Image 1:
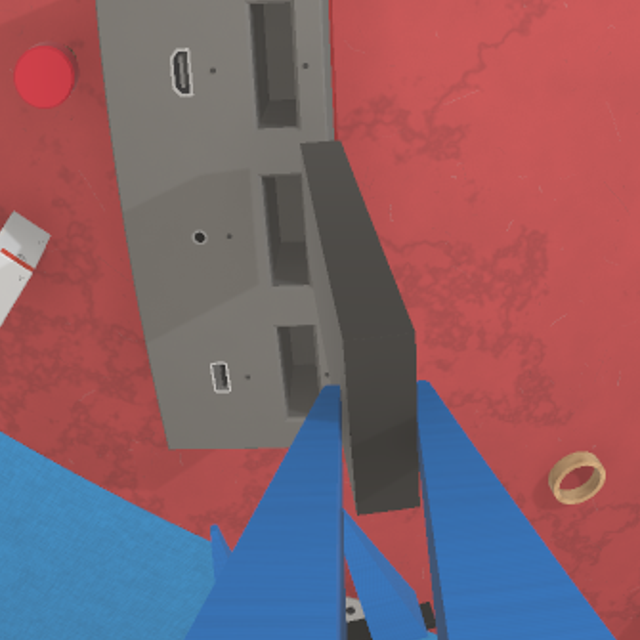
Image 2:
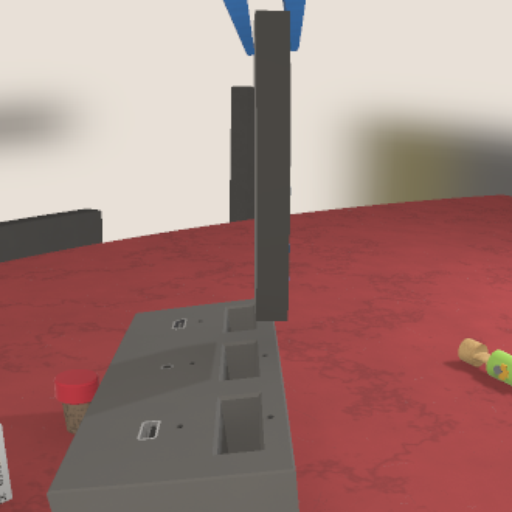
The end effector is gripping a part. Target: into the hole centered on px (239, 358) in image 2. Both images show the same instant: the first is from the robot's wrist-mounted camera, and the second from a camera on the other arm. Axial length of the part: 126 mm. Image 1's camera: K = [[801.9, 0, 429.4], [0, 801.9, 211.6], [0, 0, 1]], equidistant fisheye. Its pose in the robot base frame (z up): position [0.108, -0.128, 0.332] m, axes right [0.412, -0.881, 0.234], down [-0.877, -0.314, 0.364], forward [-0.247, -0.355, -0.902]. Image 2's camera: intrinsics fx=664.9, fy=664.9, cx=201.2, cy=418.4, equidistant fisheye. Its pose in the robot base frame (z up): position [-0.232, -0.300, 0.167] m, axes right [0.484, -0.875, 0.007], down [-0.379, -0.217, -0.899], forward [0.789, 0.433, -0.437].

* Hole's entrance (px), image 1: [285, 233]
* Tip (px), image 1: [323, 202]
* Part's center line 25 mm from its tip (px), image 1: [331, 231]
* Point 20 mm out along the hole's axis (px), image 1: [280, 257]
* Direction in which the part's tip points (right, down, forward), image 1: [-0.21, -0.36, 0.91]
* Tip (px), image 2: [269, 307]
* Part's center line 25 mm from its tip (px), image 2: [270, 252]
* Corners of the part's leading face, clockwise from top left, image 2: [254, 295], [282, 295], [287, 321], [256, 320]
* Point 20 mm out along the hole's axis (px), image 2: [233, 314]
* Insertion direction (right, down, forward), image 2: [0.14, 0.89, 0.43]
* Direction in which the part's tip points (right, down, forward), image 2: [0.02, 0.90, 0.43]
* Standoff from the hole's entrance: 16 mm
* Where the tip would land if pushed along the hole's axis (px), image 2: [273, 341]
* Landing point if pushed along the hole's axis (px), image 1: [325, 186]

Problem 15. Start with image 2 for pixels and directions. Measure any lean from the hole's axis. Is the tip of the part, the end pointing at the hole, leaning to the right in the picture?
No

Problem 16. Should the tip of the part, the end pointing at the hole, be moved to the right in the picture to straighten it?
Yes

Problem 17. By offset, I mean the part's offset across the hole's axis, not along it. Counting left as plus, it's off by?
-16 mm

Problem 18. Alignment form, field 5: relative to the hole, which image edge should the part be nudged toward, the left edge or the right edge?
Left edge

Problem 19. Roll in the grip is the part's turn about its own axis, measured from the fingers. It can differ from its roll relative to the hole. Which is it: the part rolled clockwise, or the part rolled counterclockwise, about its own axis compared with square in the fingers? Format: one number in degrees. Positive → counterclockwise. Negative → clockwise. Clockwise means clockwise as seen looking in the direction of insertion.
0.0

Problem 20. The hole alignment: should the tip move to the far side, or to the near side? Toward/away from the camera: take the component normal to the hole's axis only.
Near side

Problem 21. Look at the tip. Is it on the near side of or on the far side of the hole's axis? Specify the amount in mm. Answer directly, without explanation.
17 mm to the far side
